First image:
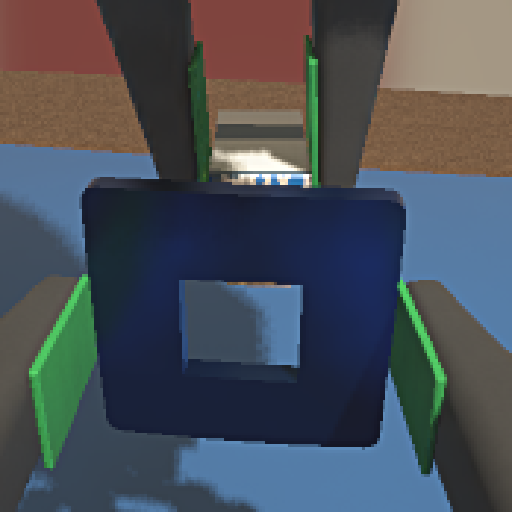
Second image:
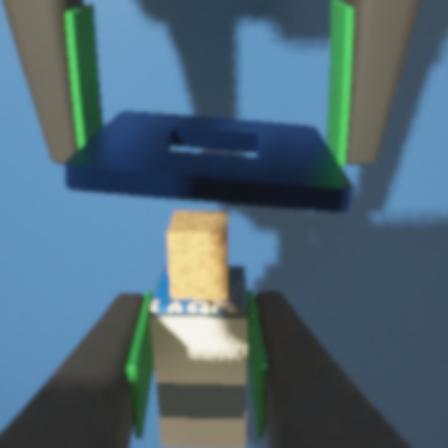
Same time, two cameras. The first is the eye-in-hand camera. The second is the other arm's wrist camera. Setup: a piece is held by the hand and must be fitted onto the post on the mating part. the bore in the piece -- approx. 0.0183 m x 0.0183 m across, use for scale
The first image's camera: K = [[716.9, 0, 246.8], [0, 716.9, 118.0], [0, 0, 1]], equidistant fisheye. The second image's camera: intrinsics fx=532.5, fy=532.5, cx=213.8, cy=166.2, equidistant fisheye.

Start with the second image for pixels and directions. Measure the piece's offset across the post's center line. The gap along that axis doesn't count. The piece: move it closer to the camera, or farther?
Closer
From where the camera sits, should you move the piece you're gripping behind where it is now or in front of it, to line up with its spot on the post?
In front
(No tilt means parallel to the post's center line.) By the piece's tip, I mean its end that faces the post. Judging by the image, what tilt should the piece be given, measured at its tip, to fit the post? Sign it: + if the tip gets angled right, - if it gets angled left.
5°
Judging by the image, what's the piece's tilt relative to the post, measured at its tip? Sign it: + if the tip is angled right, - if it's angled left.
-5°
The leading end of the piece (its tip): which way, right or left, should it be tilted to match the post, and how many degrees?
Right, 5°
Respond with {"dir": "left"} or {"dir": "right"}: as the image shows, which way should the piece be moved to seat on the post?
{"dir": "left"}
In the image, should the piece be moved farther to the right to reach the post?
No
